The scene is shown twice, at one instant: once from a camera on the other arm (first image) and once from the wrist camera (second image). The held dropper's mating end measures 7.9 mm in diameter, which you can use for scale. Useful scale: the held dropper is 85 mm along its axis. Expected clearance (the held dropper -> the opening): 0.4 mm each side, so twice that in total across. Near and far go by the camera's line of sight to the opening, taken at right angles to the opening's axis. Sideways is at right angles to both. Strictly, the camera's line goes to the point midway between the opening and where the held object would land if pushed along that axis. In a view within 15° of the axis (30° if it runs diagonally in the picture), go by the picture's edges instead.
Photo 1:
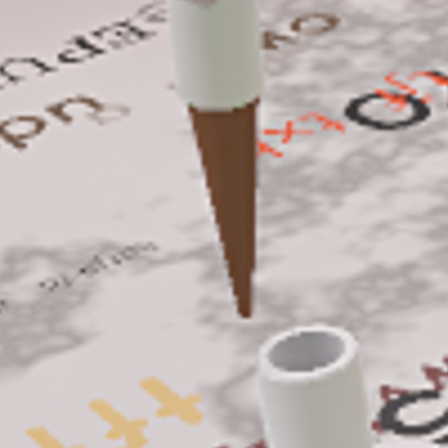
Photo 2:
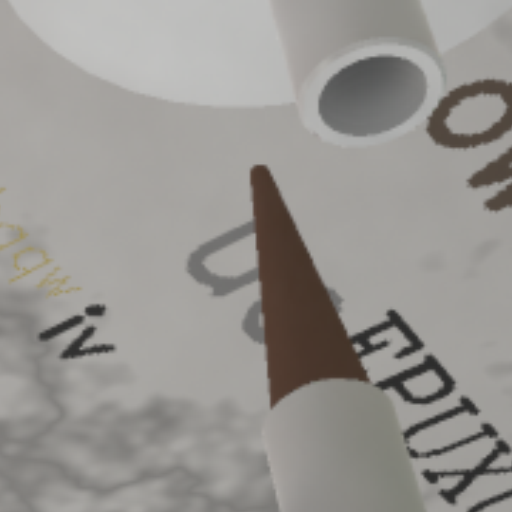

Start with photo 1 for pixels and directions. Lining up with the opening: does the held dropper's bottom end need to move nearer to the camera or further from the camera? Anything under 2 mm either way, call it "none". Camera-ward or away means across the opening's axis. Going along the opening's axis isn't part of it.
Nearer
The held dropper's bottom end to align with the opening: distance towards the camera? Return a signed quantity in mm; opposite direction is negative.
9.4
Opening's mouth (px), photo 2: (372, 96)
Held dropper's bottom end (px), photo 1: (246, 315)
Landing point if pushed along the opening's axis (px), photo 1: (246, 319)
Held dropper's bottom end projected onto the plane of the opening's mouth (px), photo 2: (258, 166)
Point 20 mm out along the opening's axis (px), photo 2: (428, 276)
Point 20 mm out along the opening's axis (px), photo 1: (281, 190)
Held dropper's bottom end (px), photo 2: (259, 171)
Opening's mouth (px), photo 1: (306, 351)
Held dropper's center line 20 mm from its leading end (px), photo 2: (305, 341)
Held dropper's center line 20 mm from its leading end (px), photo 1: (229, 157)
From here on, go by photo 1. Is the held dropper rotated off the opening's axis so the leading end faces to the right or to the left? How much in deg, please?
3.1 deg left
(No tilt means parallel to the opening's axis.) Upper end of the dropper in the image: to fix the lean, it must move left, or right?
left
